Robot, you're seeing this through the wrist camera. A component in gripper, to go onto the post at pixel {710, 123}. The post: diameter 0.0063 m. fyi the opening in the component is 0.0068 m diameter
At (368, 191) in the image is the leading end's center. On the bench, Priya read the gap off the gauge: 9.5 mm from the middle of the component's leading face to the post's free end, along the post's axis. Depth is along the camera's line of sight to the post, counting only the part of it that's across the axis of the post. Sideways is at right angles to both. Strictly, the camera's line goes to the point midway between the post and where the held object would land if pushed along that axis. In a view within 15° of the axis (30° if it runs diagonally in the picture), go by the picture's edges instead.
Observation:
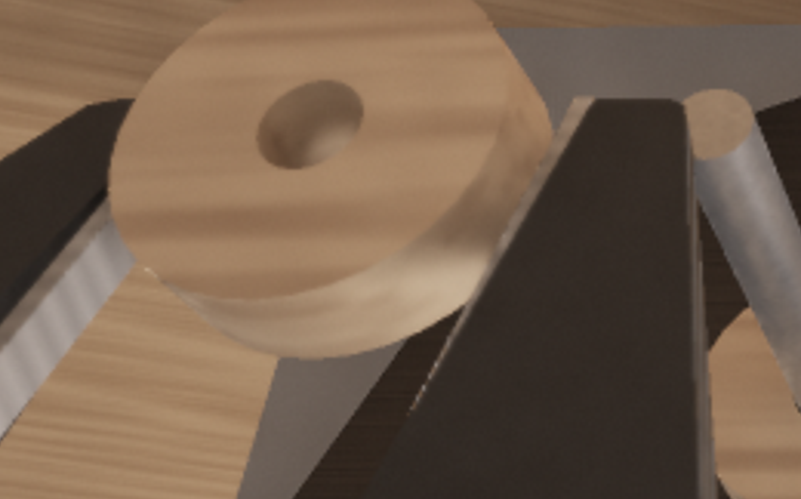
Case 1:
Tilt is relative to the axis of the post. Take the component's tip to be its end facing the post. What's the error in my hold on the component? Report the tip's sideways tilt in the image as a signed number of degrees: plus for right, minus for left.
3°
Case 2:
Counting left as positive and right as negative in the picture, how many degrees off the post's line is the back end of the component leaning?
3°
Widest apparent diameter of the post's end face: 87 px
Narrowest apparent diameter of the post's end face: 67 px
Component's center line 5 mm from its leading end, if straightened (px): (337, 150)
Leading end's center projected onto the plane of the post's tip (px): (422, 261)
